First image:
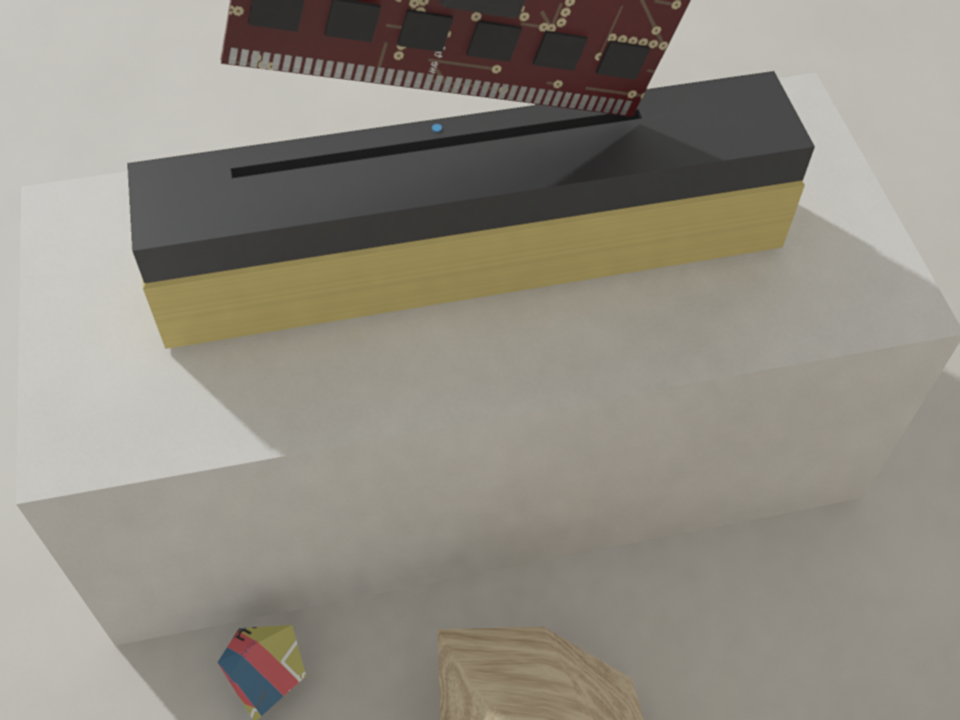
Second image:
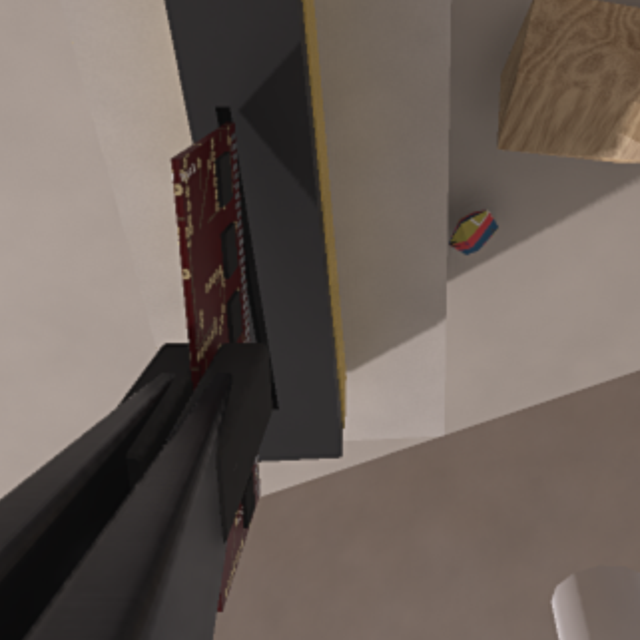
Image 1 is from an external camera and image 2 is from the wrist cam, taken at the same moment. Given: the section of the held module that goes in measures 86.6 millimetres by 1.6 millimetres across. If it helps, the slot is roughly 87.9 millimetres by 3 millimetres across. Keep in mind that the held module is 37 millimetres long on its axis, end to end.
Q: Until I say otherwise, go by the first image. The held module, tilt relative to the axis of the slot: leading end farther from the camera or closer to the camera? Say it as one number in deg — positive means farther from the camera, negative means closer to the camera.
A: -6
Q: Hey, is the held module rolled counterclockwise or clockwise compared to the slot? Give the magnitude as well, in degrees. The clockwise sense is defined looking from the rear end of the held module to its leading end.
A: Clockwise, 1°
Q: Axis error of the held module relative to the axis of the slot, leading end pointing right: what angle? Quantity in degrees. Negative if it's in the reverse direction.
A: -17
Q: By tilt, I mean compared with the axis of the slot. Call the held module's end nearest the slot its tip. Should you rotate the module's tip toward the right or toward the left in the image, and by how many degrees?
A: Toward the right, 17°
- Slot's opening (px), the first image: x=440, y=142
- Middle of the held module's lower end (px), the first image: x=440, y=90
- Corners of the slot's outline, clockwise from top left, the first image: x=234, y=167, x=635, y=109, x=639, y=119, x=235, y=178
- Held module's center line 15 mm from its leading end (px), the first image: x=461, y=26
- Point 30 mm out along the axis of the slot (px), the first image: x=438, y=27
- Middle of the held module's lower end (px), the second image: x=245, y=321
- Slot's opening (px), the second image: x=251, y=279
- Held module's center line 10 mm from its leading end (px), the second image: x=234, y=340
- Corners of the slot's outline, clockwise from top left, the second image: x=215, y=110, x=230, y=109, x=278, y=407, x=267, y=408
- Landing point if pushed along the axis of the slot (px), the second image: x=253, y=279
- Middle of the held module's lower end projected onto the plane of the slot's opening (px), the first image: x=441, y=144
